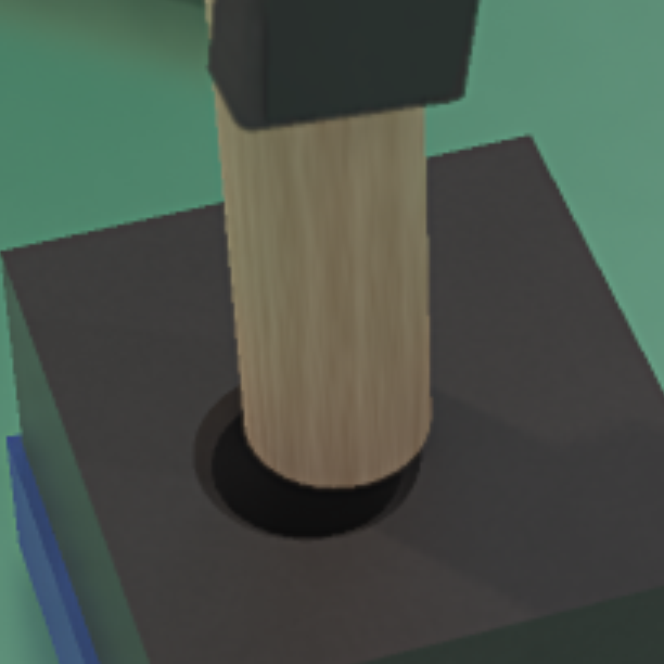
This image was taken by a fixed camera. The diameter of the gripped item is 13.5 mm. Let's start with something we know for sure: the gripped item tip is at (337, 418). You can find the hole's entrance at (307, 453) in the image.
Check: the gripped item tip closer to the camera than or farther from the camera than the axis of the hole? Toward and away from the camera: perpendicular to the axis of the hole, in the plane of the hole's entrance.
Farther

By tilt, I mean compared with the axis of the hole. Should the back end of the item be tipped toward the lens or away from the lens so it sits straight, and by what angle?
Toward the lens, 2°

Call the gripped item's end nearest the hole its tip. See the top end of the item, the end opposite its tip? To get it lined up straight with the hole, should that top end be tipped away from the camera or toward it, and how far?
Toward the camera, 2 degrees.

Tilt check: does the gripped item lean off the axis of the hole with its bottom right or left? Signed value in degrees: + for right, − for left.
3

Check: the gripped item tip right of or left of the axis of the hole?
Right
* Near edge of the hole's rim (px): (306, 527)
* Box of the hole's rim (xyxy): [211, 382, 402, 526]
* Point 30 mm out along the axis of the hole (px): (307, 142)

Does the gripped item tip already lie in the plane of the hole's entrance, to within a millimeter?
Yes
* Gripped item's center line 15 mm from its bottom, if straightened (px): (339, 270)
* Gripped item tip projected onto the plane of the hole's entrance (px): (337, 422)
